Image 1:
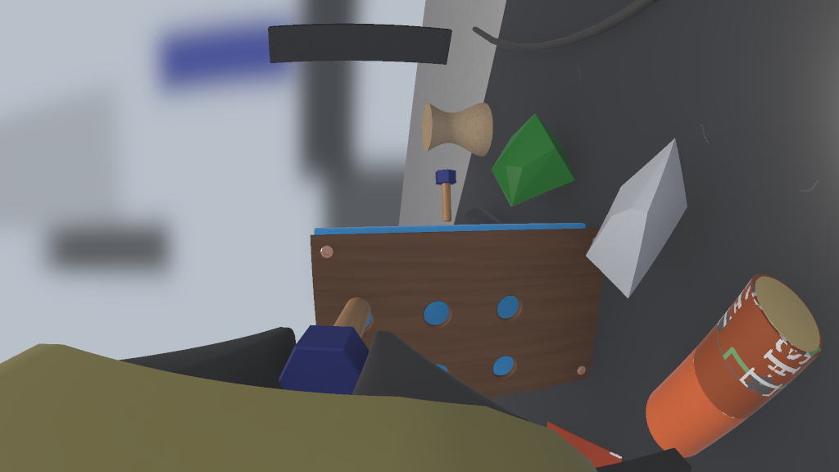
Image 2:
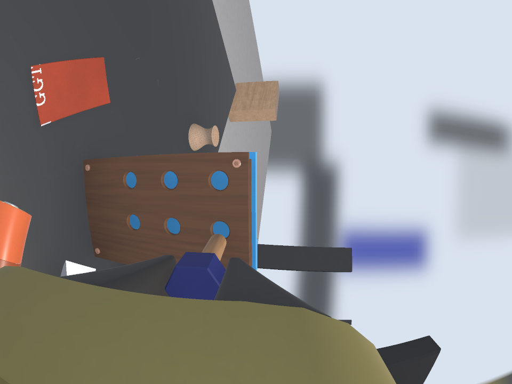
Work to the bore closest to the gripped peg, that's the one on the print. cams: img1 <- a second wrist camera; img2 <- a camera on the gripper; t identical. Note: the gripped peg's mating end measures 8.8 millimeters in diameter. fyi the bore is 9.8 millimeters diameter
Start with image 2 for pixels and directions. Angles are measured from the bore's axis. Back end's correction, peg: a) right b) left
b
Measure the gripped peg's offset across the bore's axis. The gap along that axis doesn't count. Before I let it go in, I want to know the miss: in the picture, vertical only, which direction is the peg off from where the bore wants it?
Down
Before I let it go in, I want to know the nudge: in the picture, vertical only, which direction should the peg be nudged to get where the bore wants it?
Up
